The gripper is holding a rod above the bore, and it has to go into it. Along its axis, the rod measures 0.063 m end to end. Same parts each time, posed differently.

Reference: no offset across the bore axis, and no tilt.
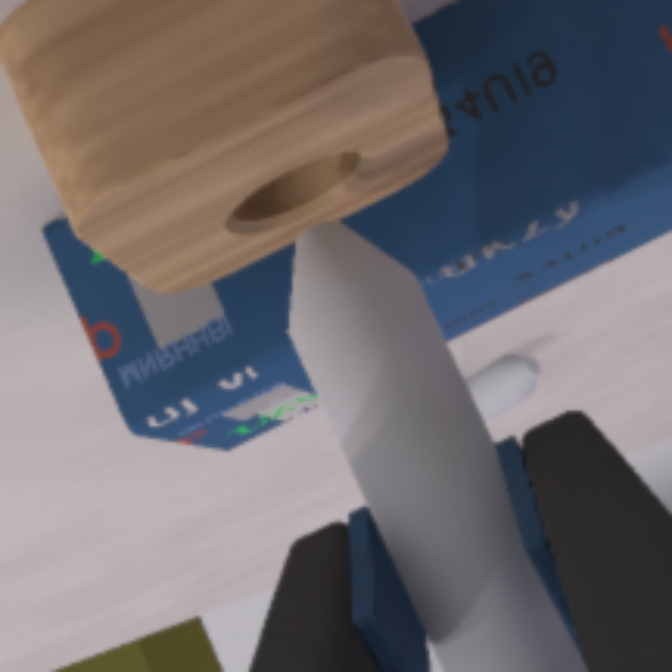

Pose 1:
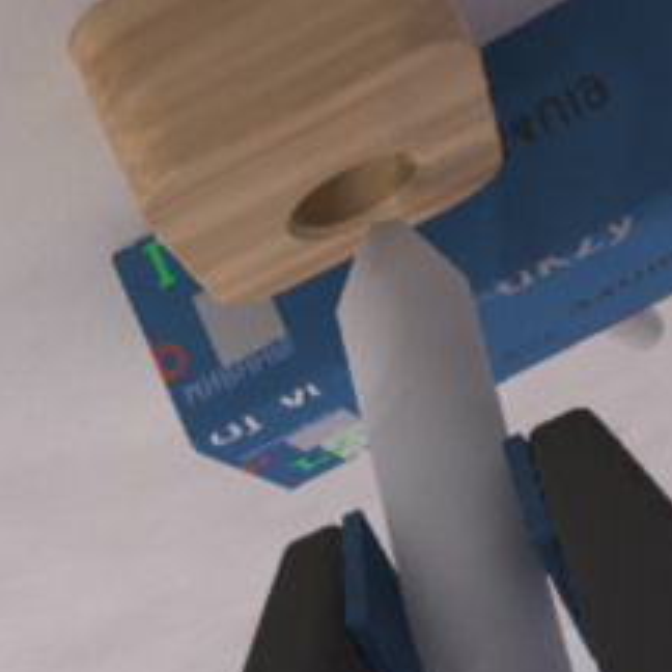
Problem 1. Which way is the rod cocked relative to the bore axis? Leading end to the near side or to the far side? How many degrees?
far side, 9°
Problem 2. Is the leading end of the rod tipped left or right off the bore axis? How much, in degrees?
right, 10°
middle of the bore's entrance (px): (358, 198)
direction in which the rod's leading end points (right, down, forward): [-0.19, -0.91, 0.38]

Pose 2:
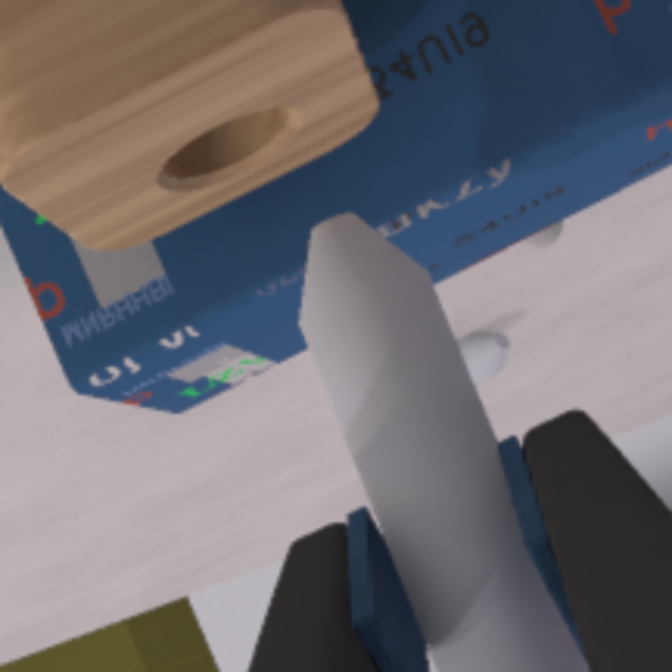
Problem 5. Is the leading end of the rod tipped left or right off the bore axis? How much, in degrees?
right, 3°
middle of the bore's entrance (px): (230, 151)
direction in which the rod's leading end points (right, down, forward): [-0.36, -0.92, 0.15]

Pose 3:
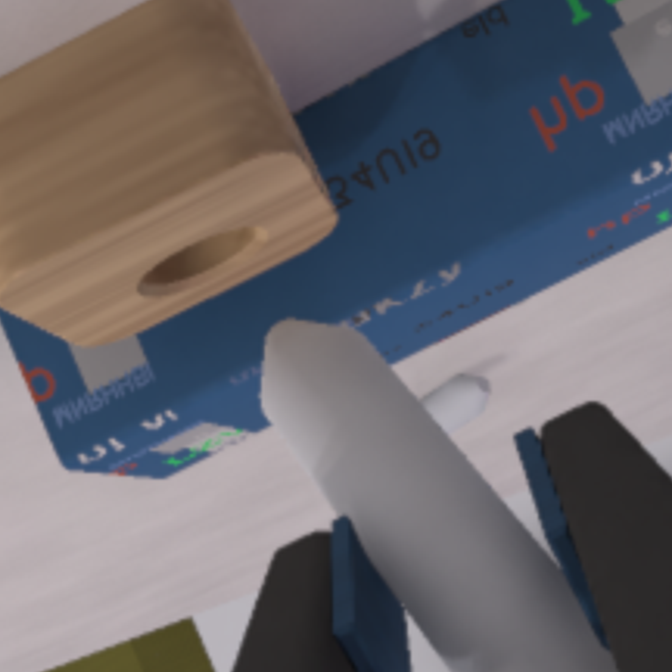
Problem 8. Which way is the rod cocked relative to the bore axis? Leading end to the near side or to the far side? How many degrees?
far side, 33°
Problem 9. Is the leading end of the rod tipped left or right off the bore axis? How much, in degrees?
left, 9°
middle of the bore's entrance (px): (202, 263)
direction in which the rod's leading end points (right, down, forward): [-0.43, -0.61, 0.67]

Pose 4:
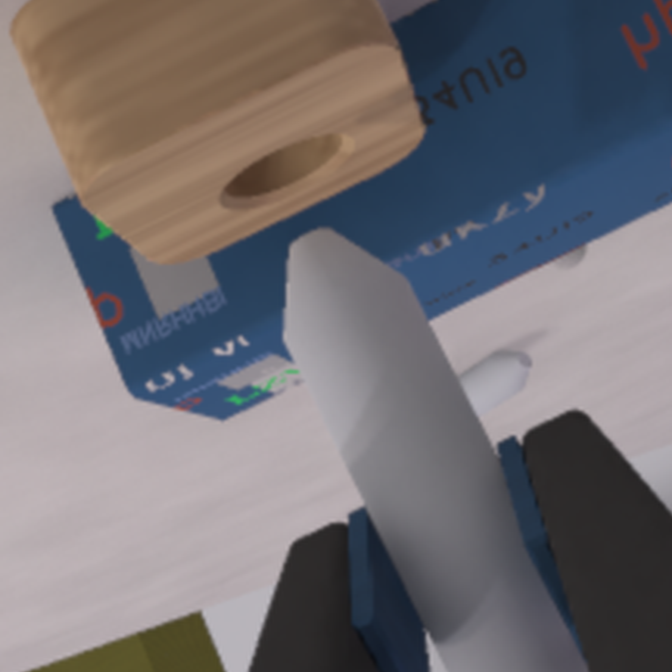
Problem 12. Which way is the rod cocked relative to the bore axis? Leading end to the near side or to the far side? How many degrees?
far side, 3°
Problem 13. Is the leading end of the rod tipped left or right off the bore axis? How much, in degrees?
left, 2°
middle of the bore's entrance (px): (287, 173)
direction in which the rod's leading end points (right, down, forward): [-0.42, -0.88, 0.23]

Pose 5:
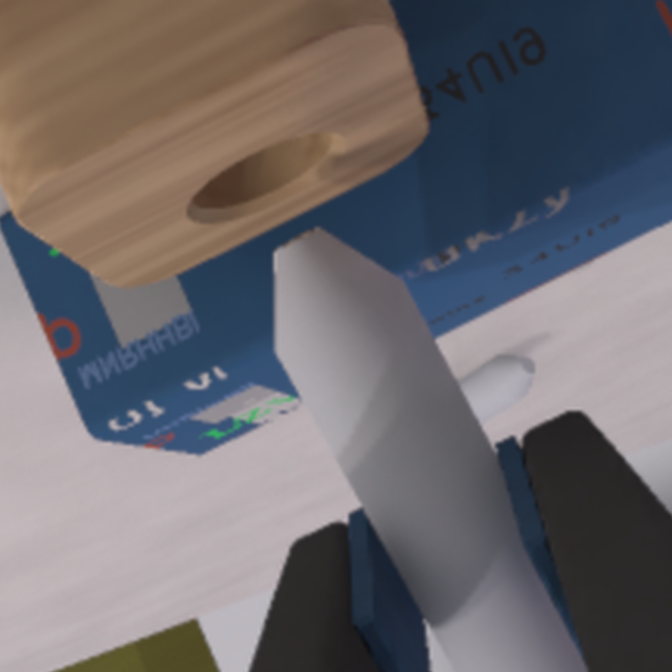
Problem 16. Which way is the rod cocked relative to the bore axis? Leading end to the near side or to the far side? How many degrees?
near side, 19°
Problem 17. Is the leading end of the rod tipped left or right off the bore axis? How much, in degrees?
left, 4°
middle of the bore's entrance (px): (266, 179)
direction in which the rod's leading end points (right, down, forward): [-0.49, -0.86, -0.16]

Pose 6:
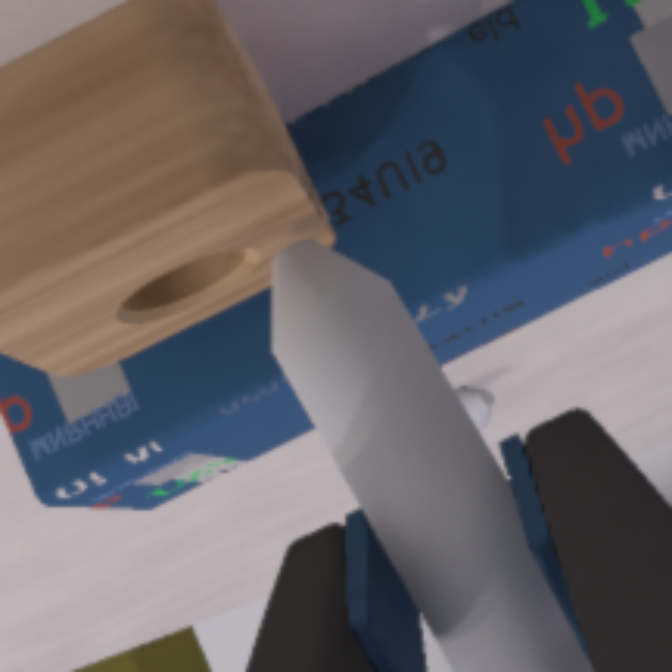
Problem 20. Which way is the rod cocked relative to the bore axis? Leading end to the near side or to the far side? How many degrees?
far side, 5°
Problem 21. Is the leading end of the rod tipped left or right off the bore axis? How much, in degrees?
left, 5°
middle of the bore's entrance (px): (188, 287)
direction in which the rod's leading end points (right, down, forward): [-0.47, -0.85, 0.25]

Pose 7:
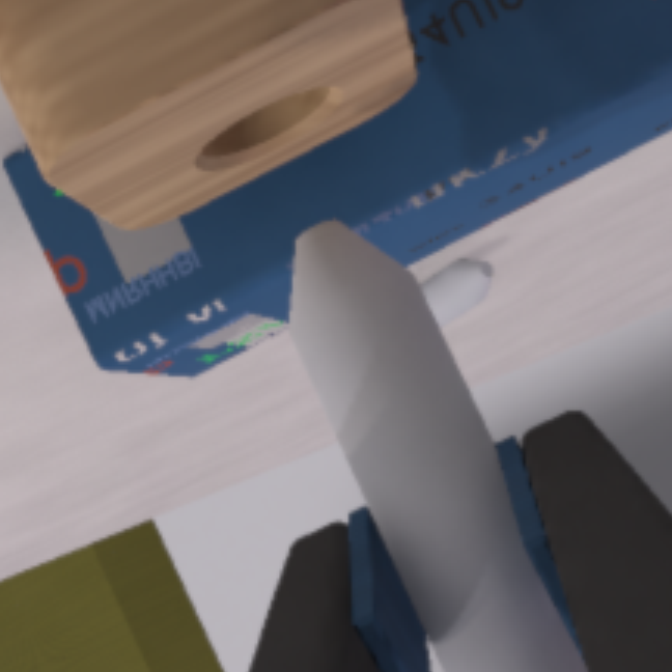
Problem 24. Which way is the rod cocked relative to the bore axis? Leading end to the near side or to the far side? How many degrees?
far side, 5°
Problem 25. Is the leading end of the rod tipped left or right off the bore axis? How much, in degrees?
right, 1°
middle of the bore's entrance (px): (269, 130)
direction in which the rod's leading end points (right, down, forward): [-0.40, -0.90, 0.16]
